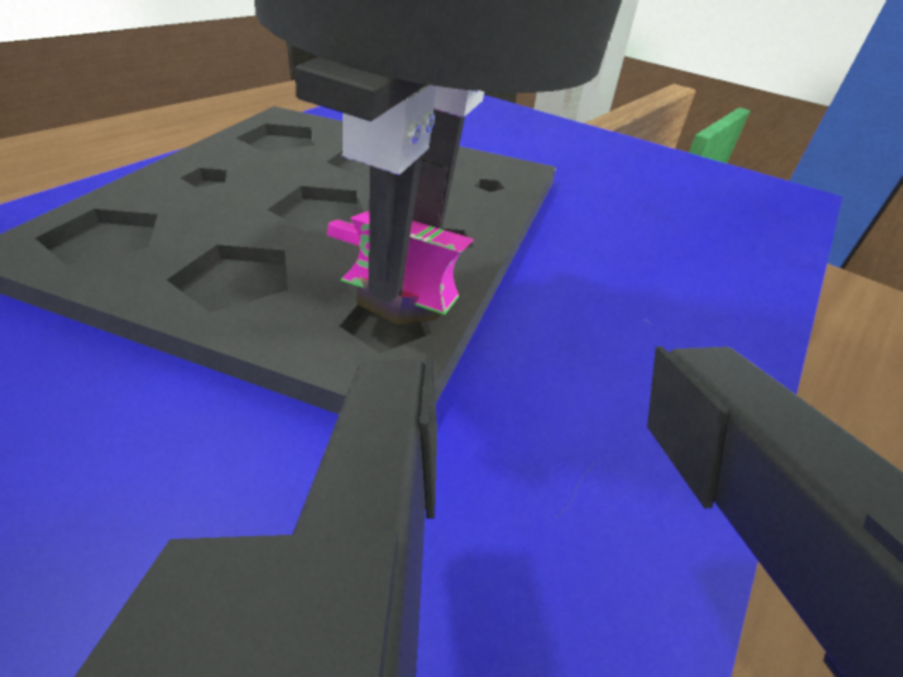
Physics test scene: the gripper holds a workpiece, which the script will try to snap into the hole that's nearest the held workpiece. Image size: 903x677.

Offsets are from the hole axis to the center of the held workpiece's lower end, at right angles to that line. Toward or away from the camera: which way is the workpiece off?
Away from the camera
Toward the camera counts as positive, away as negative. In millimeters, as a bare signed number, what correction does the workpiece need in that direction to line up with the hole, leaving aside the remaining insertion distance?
2.0
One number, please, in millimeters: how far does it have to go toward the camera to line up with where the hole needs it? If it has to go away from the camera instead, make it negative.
+2.0 mm
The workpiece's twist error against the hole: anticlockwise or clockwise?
The twist error is anticlockwise.
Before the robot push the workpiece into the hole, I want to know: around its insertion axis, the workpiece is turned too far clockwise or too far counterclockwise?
Too far counterclockwise
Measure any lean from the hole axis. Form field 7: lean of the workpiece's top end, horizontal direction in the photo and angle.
Right, 11°
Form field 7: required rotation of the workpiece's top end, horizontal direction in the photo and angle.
Left, 11°
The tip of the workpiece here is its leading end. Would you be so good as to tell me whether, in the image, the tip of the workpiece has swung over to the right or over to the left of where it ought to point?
It has swung 11° over to the left.
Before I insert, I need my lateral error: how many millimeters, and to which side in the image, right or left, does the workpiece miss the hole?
3.7 mm, right
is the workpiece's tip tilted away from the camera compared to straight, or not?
no
